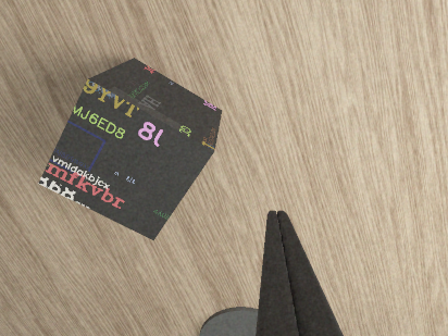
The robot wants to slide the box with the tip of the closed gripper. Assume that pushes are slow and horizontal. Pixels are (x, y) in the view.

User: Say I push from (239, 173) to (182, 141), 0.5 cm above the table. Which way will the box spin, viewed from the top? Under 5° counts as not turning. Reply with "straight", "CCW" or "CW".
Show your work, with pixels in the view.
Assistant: In the view, it goes mostly left.
The center of mass is at (143, 141). Projected to the push's height, it's at (155, 125).
The push's line passes through the center of mass.
Pushing left, through the center of mass, slides it with almost no turn.
Answer: straight
